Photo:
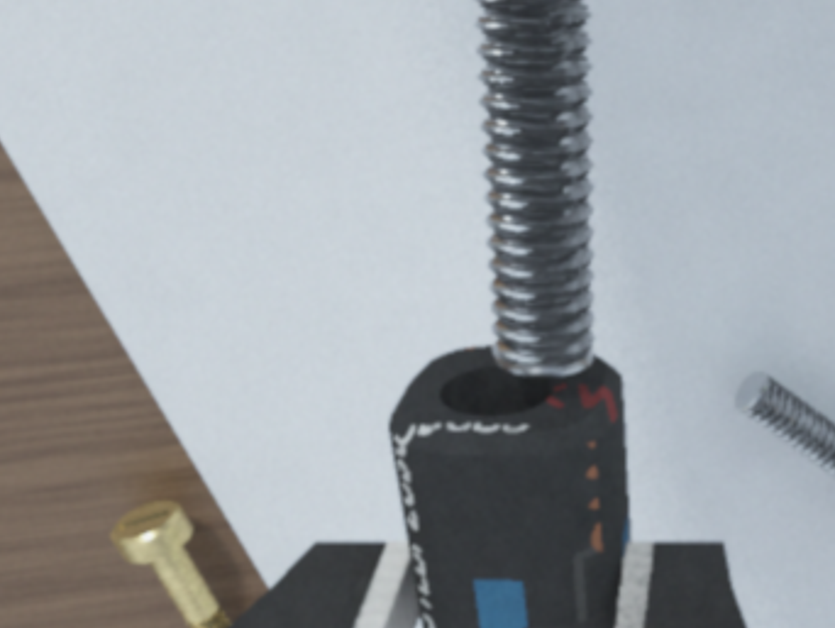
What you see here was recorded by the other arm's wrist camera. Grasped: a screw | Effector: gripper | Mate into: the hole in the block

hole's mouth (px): (497, 390)
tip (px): (544, 359)
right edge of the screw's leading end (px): (593, 357)
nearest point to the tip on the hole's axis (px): (493, 358)
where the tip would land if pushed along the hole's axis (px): (547, 390)

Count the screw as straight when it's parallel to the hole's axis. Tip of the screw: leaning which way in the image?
Left

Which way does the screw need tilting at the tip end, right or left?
Right

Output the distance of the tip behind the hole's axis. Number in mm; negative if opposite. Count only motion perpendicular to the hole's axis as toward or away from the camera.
-0.7

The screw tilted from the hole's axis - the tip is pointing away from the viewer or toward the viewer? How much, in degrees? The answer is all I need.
0 degrees
